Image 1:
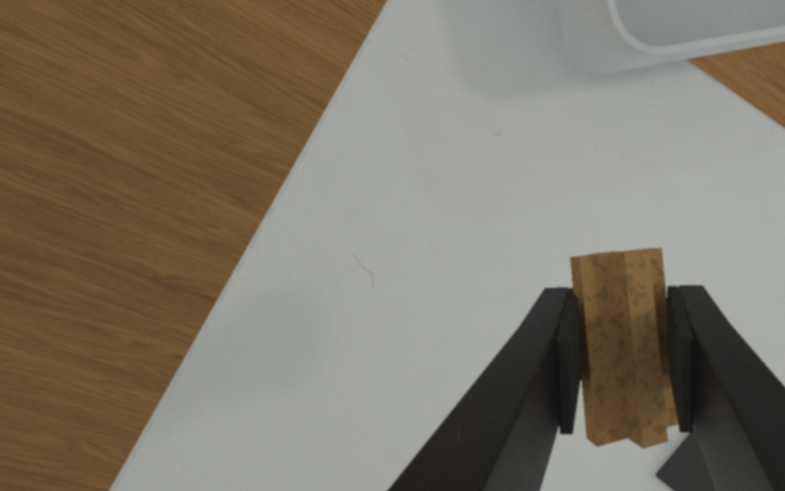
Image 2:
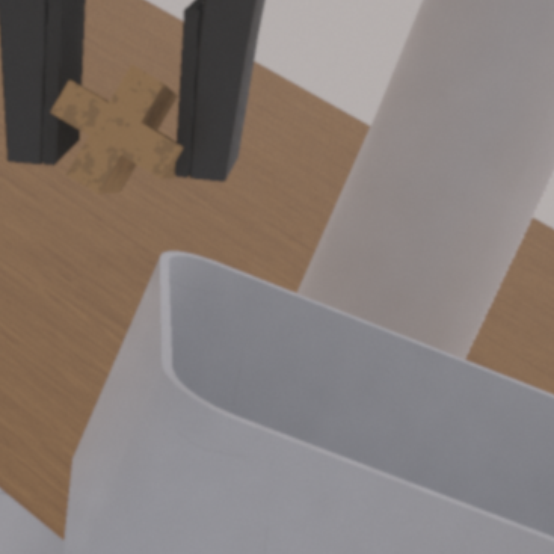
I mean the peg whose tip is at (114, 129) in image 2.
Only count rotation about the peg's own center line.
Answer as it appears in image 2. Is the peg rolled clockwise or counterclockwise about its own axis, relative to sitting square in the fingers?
clockwise

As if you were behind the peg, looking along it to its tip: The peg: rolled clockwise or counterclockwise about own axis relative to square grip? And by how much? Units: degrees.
counterclockwise, 26°

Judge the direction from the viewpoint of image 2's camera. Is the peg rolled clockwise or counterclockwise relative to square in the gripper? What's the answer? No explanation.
clockwise
